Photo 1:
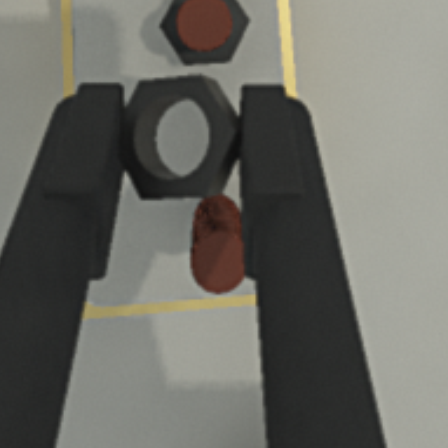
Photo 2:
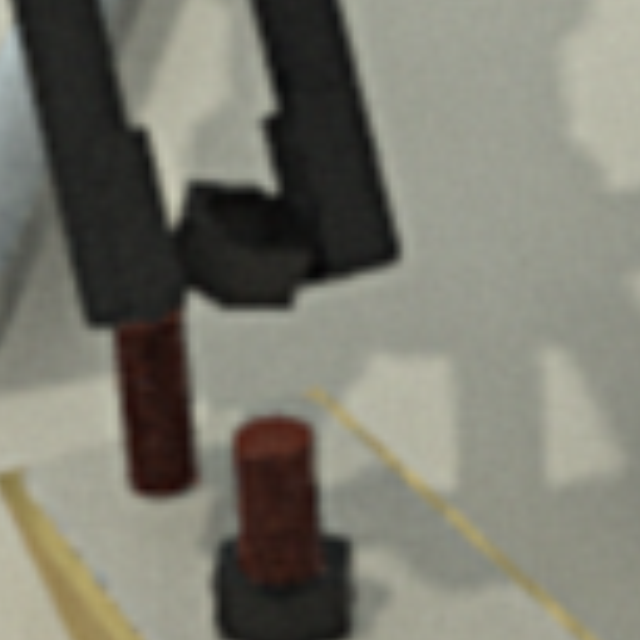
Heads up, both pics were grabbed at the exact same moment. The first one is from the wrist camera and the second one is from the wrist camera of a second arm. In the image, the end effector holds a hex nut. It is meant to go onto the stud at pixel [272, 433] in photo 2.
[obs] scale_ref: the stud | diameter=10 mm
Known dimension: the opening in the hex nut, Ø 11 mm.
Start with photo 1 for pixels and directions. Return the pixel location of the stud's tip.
(204, 22)
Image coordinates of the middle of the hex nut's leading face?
(190, 137)
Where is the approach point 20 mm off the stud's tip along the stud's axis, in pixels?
(203, 20)
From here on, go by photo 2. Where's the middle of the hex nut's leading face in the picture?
(230, 276)
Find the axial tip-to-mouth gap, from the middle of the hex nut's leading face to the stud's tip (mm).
13
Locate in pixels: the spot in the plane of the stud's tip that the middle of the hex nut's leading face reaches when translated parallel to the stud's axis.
(237, 369)
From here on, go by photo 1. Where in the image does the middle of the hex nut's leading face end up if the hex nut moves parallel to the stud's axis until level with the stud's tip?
(192, 125)
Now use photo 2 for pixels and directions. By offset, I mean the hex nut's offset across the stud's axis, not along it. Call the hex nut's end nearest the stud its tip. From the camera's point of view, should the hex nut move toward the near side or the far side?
Toward the near side.
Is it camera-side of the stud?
No.
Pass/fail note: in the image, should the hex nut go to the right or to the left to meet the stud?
To the right
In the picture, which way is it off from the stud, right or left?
left
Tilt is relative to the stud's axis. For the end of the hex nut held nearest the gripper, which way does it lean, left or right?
right
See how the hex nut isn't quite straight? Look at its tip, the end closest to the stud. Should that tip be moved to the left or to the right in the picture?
Right
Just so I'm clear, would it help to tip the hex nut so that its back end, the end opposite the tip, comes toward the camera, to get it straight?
No
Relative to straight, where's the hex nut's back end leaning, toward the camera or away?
It's leaning toward the camera.
